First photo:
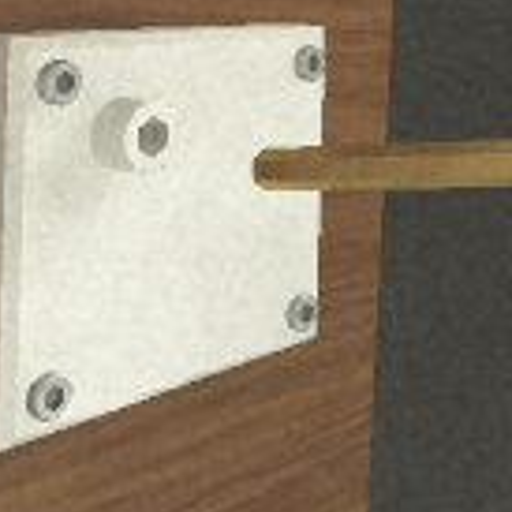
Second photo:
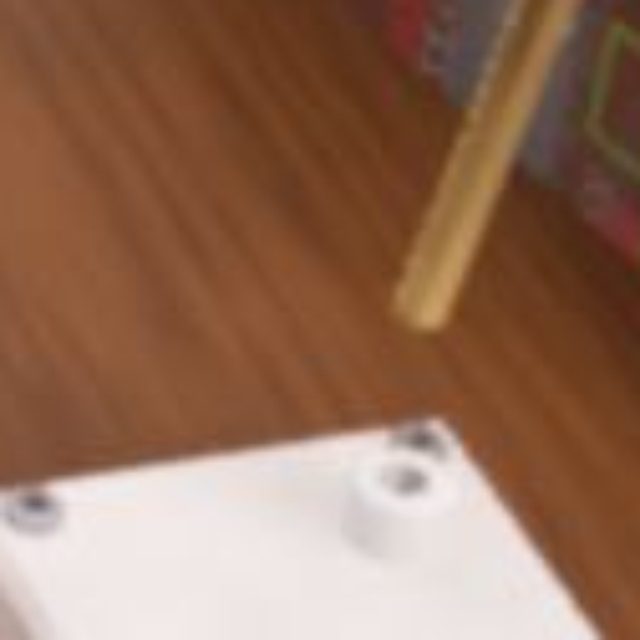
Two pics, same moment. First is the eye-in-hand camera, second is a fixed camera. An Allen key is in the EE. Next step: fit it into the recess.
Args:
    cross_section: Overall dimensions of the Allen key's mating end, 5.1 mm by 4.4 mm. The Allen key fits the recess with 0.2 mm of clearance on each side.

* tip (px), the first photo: x=262, y=169
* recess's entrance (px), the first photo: x=152, y=137
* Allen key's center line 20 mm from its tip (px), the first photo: x=406, y=165
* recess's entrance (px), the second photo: x=402, y=478
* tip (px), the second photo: x=417, y=312
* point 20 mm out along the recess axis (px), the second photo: x=441, y=296
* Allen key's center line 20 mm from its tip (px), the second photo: x=490, y=135
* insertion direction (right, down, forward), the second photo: [-0.07, 0.75, 0.66]
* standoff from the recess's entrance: 18.8 mm
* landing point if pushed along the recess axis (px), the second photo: x=381, y=484
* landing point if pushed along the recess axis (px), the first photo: x=153, y=154

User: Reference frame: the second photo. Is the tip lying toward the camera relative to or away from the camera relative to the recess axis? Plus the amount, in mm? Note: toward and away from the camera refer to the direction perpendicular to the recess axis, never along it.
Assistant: toward, 1.4 mm

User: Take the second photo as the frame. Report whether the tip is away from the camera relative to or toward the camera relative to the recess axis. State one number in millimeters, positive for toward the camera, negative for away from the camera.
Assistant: +1.4

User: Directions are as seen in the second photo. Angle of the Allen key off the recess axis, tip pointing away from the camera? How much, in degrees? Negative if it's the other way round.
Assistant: +2.4

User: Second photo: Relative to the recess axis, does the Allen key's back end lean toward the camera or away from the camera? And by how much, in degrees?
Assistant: toward, 2.4°

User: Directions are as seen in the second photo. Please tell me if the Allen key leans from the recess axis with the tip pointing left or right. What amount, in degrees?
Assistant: left, 8.7°

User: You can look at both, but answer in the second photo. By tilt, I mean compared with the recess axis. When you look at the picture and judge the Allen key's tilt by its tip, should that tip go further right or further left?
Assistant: The tip should go further right.

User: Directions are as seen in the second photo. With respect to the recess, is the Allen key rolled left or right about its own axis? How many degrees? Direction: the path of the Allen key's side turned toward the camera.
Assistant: Unclear from this view: probably between 23.0° left and 5.0° right. A closer look or another angle would help.

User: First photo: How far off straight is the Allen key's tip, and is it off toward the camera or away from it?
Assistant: 5.3°, toward the camera
